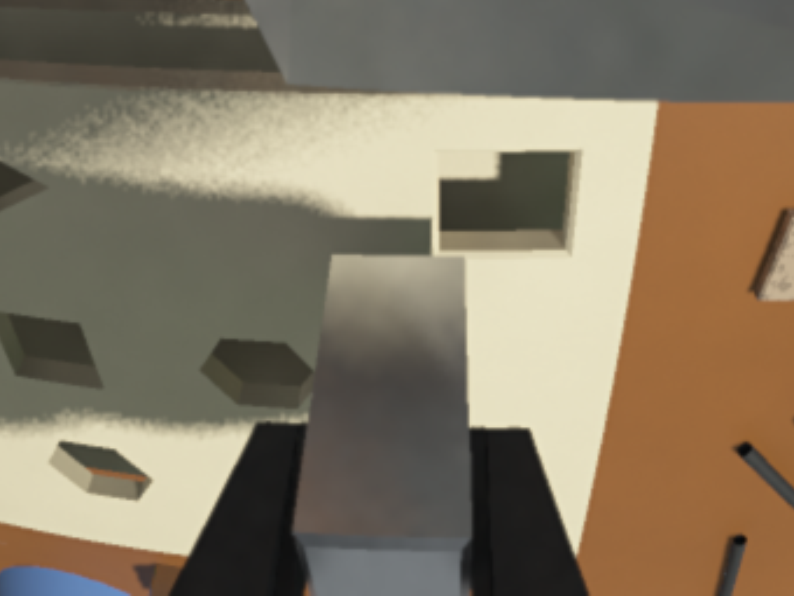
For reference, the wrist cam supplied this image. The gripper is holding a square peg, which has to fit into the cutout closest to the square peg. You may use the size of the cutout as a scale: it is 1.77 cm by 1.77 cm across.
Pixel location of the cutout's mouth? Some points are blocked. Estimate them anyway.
(504, 207)
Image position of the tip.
(400, 295)
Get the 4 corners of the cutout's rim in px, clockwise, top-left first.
(437, 155), (576, 154), (566, 253), (438, 255)
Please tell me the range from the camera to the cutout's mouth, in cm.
12.3 cm
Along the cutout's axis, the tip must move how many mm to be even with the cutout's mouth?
8.1 mm
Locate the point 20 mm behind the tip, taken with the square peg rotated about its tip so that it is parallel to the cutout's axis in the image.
(393, 415)
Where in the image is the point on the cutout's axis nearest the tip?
(508, 248)
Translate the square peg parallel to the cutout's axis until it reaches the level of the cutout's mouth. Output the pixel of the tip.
(403, 254)
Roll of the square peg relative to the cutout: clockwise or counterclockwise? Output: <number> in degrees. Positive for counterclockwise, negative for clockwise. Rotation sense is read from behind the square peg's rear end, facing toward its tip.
0
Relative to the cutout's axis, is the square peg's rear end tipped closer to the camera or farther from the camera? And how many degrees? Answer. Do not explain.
0°
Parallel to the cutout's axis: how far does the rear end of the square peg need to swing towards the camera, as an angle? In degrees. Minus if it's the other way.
0
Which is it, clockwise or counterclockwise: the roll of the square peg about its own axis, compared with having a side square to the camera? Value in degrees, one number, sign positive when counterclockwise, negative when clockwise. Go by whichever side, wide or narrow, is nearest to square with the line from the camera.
+4
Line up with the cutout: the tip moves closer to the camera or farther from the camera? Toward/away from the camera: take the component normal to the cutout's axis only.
Closer
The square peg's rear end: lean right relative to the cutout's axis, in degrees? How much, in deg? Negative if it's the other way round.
0
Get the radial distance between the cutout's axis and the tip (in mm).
16.2
